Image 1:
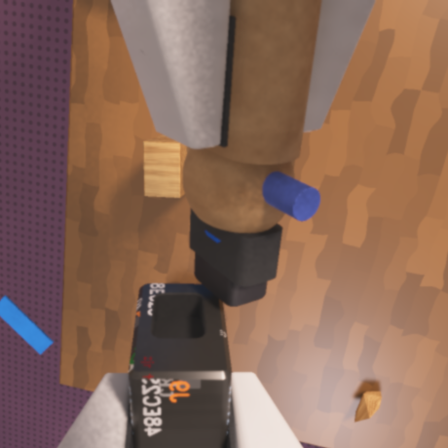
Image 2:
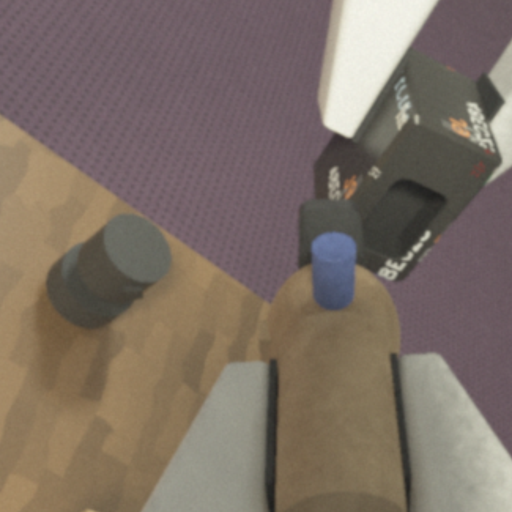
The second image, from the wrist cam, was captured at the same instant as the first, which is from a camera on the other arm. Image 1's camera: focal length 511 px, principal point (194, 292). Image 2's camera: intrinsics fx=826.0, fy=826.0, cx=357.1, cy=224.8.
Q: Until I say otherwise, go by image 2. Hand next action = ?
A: Turn the held insert 30 degrees clockwise, as seen from its tail end. Move the held insert 13.4 mm right and 1.7 mm to the far side. Then push it straight in.
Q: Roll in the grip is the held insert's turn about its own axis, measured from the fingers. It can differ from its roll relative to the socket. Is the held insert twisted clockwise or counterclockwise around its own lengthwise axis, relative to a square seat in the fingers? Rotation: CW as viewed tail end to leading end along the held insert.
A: Clockwise
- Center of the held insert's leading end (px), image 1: (228, 286)
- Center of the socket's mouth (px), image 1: (178, 313)
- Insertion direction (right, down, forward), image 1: [-0.02, 0.85, 0.53]
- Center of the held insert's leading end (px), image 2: (328, 234)
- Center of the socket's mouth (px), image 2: (399, 221)
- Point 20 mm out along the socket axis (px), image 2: (411, 296)
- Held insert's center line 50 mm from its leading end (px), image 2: (337, 468)
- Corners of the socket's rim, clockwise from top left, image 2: (399, 176), (450, 199), (399, 262), (349, 242)
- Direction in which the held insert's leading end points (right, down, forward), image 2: [-0.05, -0.63, 0.77]
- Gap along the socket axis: 3.4 mm
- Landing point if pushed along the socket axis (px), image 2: (327, 222)
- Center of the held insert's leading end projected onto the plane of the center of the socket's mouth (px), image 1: (228, 298)
